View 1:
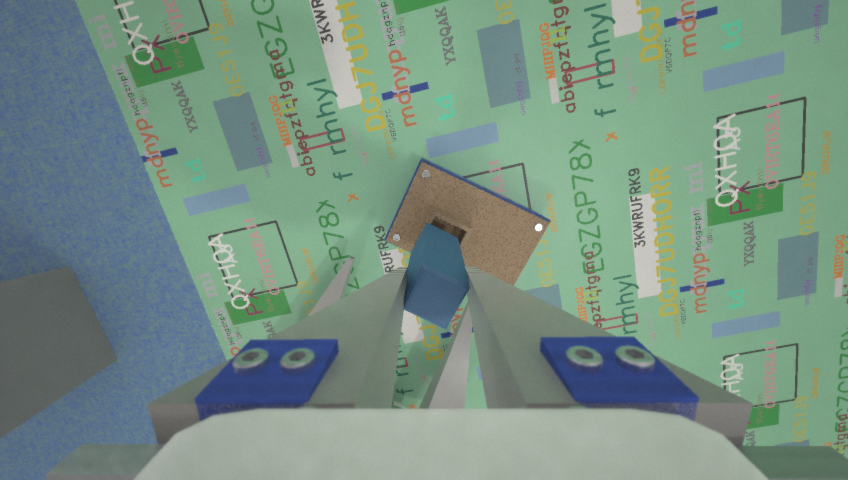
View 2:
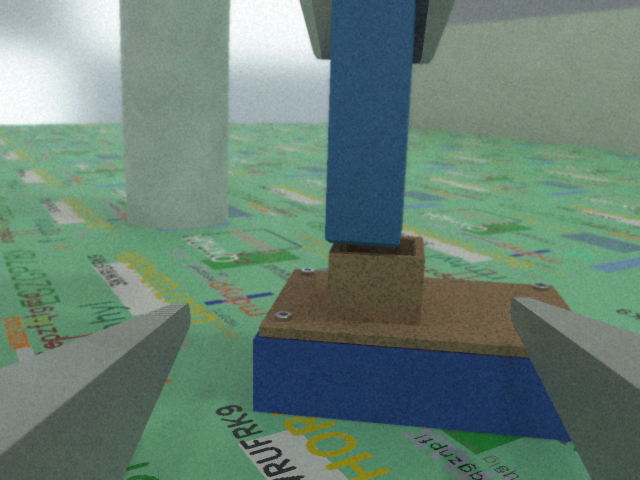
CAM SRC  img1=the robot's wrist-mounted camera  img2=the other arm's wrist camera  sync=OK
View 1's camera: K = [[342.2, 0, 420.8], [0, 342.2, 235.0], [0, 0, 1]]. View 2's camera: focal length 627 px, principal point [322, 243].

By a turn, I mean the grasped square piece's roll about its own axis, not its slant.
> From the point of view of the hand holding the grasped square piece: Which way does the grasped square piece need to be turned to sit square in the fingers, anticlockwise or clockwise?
Anticlockwise
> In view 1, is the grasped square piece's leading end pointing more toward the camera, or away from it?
Away
